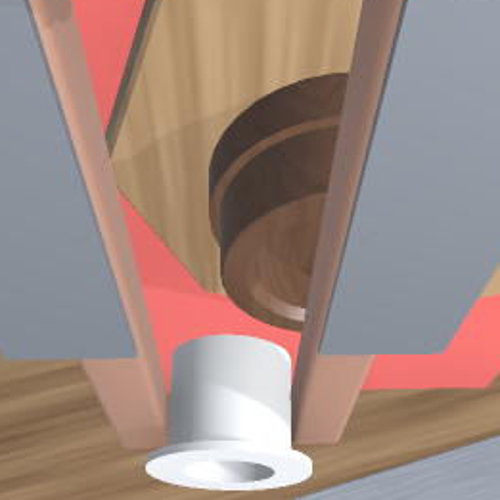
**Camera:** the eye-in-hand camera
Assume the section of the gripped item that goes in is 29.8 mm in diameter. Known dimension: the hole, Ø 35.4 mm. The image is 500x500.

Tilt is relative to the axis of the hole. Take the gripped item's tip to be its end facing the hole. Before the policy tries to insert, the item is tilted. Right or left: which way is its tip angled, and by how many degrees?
Right, 3 degrees

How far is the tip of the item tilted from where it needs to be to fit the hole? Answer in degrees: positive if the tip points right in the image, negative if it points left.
+3°

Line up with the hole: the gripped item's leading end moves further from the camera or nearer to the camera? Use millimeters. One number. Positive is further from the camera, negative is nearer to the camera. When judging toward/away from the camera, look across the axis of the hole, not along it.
-33.5

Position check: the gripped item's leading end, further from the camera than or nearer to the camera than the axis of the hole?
Further

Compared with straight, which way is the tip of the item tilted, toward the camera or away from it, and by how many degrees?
Toward the camera, 3°

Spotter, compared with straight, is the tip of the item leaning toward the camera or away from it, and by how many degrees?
Toward the camera, 3°

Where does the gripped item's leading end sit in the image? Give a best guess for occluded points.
(231, 360)

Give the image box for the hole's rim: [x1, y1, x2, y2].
[257, 219, 431, 318]

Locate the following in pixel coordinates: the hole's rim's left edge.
(257, 280)

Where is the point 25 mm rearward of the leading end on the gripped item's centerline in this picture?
(229, 457)

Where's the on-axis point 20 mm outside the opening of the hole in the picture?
(351, 365)

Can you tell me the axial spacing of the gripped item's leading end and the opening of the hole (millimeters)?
1.2 mm

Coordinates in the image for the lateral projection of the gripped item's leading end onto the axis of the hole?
(344, 280)

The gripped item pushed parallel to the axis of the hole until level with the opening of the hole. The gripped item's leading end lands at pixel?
(231, 356)
